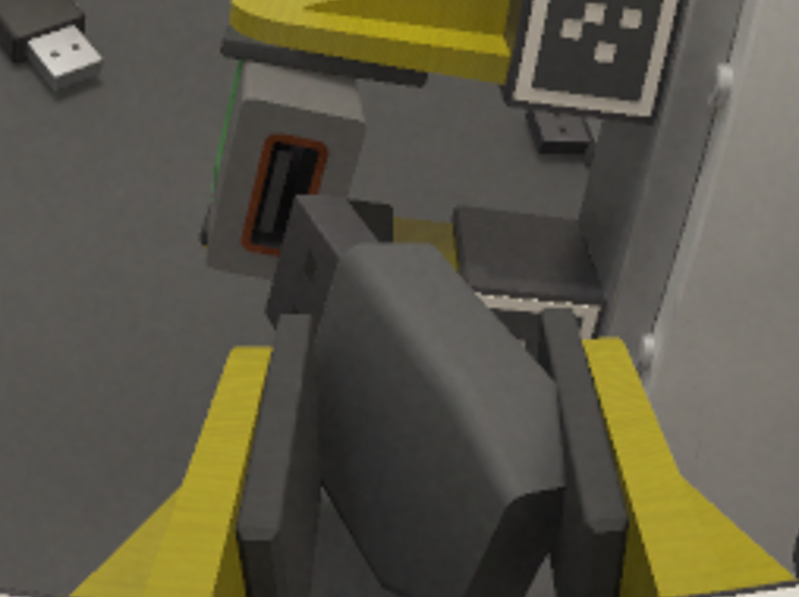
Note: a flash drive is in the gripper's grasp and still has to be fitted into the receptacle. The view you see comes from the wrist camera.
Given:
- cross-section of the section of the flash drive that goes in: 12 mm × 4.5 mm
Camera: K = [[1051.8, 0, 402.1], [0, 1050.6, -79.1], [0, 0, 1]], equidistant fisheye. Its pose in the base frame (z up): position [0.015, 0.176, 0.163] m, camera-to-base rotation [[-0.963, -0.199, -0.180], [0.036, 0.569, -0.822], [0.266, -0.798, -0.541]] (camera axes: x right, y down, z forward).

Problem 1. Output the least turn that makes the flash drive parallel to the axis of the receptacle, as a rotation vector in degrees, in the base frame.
[1, 7, -18]

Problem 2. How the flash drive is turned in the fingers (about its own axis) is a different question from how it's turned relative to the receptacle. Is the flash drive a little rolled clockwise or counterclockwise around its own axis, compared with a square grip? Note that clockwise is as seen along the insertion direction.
clockwise

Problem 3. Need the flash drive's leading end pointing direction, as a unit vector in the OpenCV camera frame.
[-0.43, -0.29, 0.86]

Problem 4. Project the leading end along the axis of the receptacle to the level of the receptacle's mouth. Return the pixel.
(296, 155)

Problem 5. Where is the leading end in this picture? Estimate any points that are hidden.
(302, 254)

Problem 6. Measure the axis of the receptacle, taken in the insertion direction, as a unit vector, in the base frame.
[-0.01, -0.93, -0.38]

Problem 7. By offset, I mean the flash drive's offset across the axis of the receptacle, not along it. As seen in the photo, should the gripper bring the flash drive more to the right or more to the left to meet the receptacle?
It should bring it more to the left.

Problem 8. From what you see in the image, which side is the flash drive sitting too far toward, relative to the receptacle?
The right

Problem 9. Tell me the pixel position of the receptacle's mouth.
(283, 197)

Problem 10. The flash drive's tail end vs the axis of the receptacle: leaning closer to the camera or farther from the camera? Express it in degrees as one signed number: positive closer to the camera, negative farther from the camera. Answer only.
-5

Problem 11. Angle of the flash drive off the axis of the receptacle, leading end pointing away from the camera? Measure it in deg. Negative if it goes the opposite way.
-5

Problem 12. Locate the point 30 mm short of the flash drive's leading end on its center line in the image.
(475, 504)

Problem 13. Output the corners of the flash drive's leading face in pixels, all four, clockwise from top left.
(294, 192), (344, 194), (310, 311), (262, 312)

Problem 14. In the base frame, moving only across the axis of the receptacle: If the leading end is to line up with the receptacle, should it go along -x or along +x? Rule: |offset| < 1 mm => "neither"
neither

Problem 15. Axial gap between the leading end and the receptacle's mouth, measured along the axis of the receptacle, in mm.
19.5 mm

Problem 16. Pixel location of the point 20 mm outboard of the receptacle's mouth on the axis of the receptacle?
(288, 305)

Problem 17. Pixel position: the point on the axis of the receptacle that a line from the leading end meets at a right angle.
(288, 303)

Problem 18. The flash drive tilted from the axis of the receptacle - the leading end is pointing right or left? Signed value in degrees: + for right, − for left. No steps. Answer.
-18

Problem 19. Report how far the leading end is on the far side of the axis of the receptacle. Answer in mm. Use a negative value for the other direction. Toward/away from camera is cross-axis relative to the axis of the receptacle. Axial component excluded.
-4.8

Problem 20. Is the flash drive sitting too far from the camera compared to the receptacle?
No
